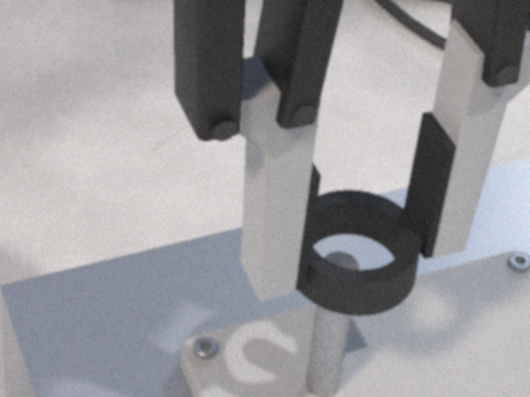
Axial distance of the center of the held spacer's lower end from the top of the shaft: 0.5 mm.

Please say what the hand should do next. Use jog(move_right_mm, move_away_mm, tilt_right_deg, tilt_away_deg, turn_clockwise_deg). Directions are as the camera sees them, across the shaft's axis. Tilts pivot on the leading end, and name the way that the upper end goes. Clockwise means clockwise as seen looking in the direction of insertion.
jog(-2.4, 0.7, 1, -1, 0)
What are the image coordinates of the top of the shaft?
x=340, y=265
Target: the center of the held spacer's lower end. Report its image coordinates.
x=351, y=267
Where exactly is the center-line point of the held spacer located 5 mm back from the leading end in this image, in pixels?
x=353, y=250
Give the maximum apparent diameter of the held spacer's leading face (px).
129
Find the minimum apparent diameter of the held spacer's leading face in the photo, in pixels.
93
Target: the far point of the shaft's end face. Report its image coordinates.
x=342, y=251
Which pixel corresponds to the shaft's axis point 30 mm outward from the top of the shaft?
x=357, y=158
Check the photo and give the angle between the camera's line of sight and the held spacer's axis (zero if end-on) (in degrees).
45
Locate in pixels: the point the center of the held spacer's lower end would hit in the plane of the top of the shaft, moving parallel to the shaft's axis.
x=351, y=269
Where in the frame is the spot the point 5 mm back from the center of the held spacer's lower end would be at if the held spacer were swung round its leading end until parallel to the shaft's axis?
x=354, y=251
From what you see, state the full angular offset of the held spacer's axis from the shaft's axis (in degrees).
1
